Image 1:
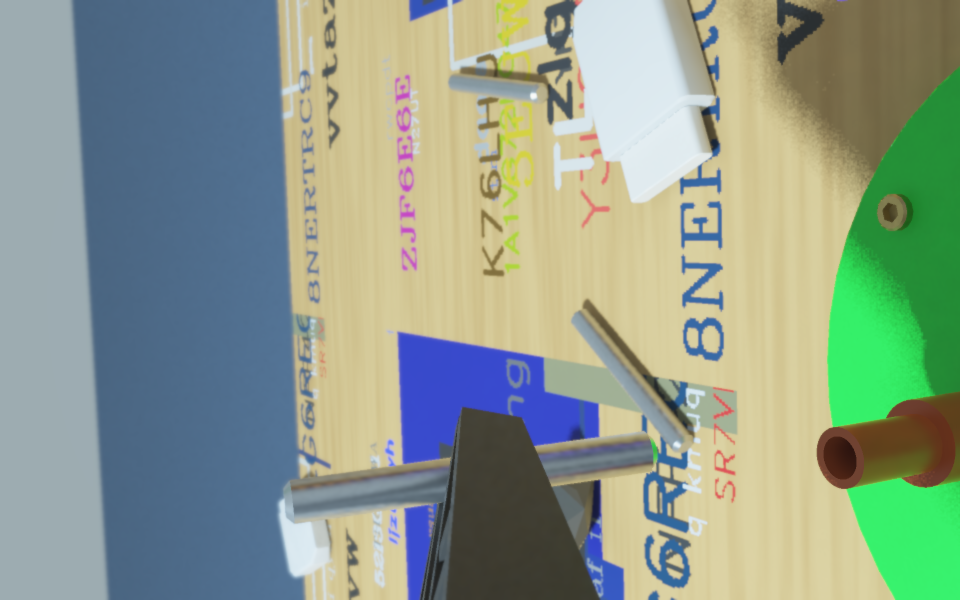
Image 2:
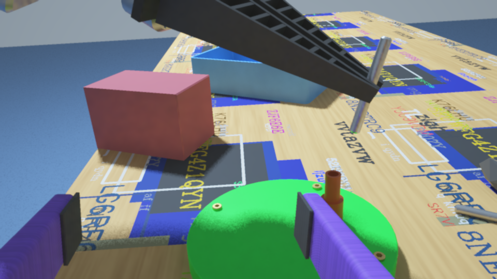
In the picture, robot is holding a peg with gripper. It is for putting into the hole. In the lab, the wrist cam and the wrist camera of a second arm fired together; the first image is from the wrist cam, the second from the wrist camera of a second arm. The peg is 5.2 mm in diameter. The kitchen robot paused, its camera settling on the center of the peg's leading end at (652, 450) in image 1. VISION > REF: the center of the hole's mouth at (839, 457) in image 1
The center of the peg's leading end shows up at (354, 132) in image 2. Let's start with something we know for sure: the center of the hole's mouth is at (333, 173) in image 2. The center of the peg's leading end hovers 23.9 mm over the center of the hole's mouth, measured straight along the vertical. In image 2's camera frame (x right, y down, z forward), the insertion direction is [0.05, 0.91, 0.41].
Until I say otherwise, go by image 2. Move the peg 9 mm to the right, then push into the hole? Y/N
No. That move goes the wrong way. Tilt the peg's tail end 15° to the left and 8° toward the viewer, pivoting on its leading end. Shift the peg 9 mm to the left. Then guide it straight in.
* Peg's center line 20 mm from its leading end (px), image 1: (500, 472)
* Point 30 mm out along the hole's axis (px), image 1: (657, 491)
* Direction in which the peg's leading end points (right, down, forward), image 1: [0.97, -0.10, 0.21]
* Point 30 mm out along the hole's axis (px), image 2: (335, 119)
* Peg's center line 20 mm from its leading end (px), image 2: (367, 93)
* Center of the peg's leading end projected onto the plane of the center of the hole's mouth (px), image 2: (351, 175)
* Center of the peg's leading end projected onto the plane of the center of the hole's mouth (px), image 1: (791, 428)
